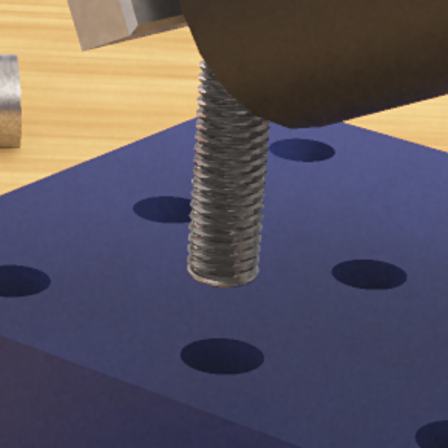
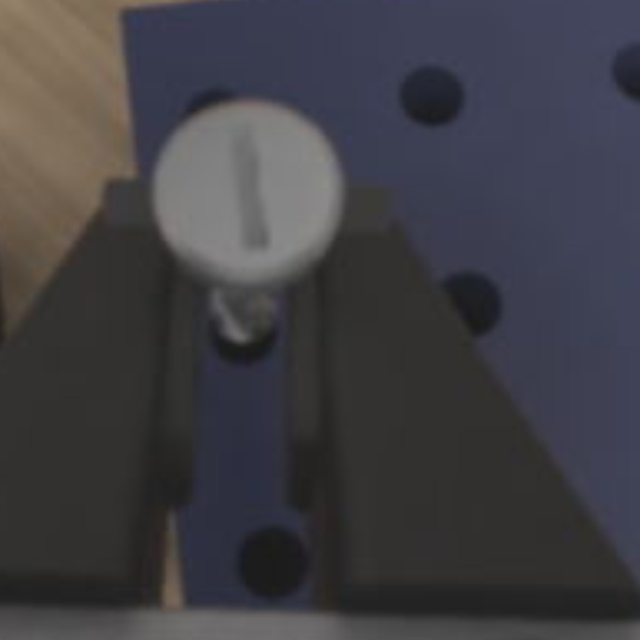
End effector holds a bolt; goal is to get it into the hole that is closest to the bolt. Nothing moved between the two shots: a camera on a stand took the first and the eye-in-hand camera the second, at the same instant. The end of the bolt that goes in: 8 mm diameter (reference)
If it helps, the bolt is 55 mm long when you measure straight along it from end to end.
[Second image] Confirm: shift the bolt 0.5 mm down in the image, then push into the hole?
No. Swing the bolt's top 2° up in the image, pivoting on its tip. Then make that move, and guide it straight in.
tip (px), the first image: (222, 273)
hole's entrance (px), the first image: (222, 356)
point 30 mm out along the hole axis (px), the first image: (232, 95)
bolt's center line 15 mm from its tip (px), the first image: (231, 143)
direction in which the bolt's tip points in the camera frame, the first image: [-0.11, 0.84, 0.53]
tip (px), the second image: (244, 311)
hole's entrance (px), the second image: (243, 331)
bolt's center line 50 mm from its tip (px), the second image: (247, 203)
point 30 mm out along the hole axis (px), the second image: (244, 276)
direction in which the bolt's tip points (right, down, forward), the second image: [-0.01, 0.20, 0.98]
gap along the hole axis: 9.8 mm
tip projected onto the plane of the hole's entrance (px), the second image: (243, 327)
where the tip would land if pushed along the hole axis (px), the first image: (219, 354)
